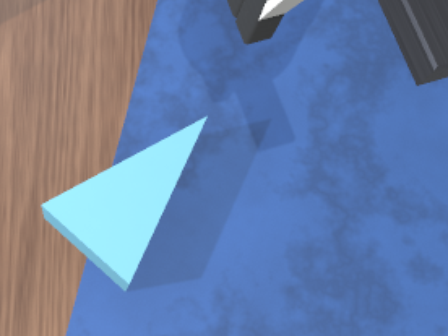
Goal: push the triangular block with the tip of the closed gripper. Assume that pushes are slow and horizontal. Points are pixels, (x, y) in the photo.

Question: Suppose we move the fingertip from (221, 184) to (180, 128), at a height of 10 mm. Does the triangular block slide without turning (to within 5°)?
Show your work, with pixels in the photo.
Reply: In the photo, it goes mostly up.
The center of mass is at (125, 207).
The push's line passes right of the center of mass.
Pushing up, right of the center of mass, turns it counterclockwise.
Answer: No.
